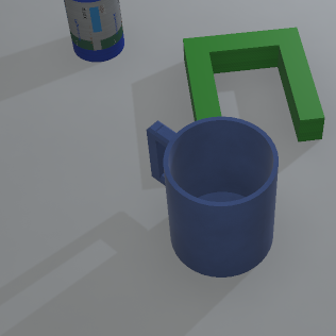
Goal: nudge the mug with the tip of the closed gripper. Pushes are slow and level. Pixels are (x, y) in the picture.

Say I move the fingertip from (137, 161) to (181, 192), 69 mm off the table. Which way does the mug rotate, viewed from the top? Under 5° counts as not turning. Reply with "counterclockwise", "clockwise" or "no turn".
counterclockwise
